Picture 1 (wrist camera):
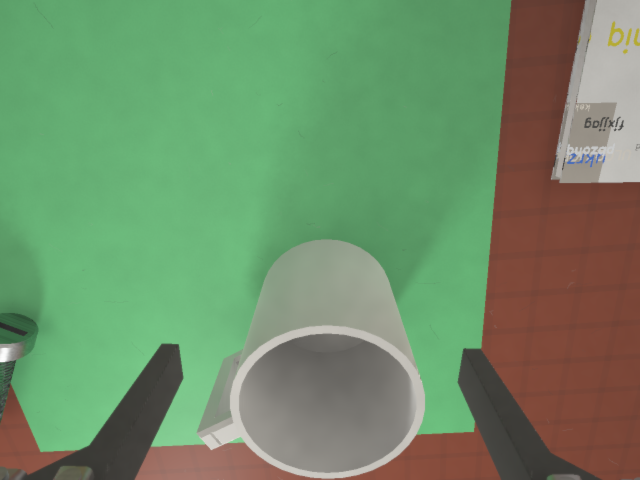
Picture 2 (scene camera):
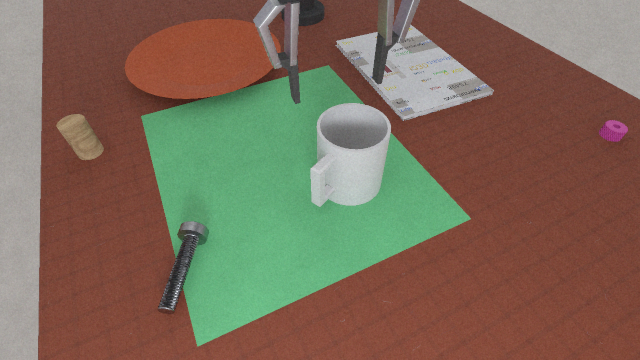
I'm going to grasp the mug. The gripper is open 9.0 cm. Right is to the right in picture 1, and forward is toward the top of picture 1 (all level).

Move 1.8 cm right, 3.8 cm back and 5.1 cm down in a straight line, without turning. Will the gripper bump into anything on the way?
Yes.
